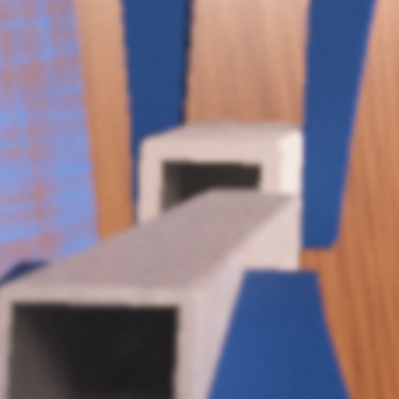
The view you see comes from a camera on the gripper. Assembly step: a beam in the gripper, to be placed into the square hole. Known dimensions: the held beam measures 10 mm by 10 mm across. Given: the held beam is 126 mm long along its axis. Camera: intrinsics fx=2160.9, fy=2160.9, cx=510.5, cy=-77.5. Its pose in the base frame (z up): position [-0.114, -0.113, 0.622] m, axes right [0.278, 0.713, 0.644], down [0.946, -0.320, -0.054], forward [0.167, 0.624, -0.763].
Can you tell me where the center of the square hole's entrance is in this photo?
(209, 211)
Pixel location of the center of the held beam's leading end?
(252, 237)
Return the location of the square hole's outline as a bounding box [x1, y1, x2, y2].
[156, 159, 262, 263]
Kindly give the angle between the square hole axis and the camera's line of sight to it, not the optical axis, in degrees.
7.3
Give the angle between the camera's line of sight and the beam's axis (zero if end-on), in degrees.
4.9
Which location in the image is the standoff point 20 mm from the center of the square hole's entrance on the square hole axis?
(188, 227)
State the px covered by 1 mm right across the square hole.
9.3
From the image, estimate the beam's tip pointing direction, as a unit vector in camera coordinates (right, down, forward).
[-0.06, 0.09, 0.99]
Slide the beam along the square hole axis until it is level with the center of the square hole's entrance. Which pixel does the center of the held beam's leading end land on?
(252, 237)
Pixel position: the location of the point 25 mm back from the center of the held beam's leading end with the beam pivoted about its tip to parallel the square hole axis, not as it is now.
(230, 261)
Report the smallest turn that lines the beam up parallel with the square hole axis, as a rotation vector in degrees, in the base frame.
[2, 1, 1]
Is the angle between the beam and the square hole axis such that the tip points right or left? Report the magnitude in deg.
1.1° left
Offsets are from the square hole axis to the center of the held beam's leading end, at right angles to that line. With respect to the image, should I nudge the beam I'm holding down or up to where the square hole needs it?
up
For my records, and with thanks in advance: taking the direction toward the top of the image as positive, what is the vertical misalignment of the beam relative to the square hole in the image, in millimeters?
-2.8 mm
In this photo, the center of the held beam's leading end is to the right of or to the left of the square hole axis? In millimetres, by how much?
4.6 mm right
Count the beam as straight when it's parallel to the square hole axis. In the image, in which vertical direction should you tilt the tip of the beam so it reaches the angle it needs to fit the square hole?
Up
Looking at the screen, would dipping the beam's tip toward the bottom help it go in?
No
